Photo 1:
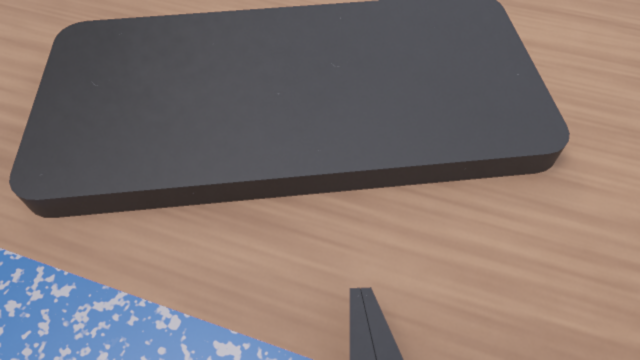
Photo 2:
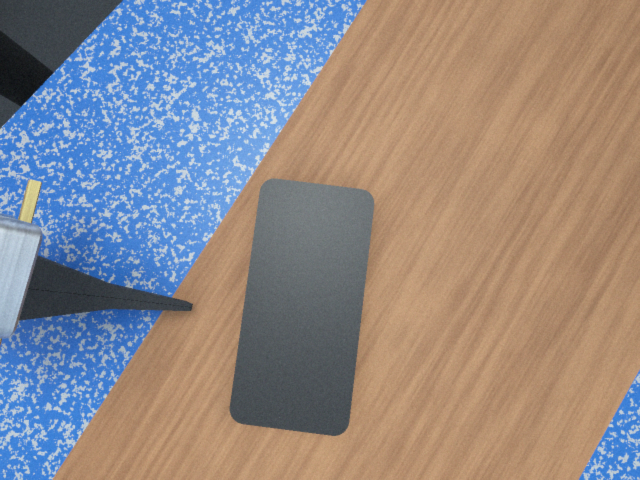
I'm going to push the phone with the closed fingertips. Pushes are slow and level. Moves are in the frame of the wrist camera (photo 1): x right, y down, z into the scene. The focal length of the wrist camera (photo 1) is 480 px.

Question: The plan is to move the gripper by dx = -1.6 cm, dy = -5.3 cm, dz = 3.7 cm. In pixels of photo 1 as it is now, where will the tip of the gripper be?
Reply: (296, 102)

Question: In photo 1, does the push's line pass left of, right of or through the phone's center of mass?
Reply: Through it

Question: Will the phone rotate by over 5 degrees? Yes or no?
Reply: No

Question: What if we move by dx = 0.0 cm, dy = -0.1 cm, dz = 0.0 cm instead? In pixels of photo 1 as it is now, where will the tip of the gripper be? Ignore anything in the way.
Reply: (359, 299)
